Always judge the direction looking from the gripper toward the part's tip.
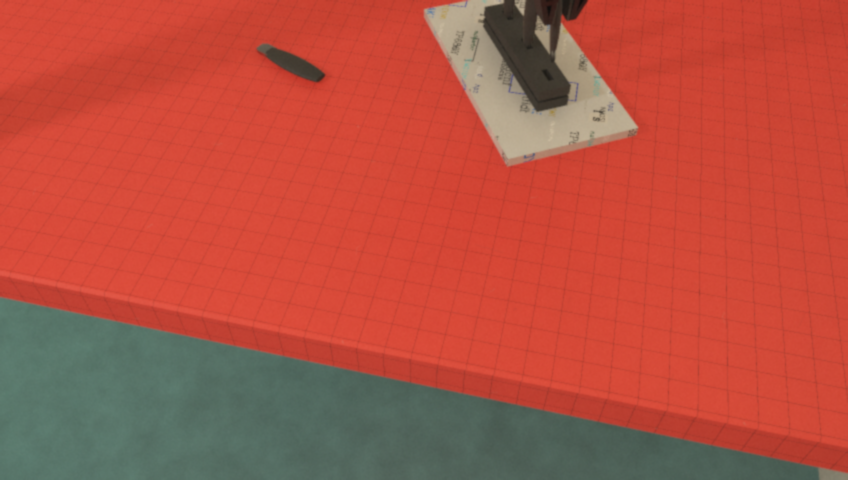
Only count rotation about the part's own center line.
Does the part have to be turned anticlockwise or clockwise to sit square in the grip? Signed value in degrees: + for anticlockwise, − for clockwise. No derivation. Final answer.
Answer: 18
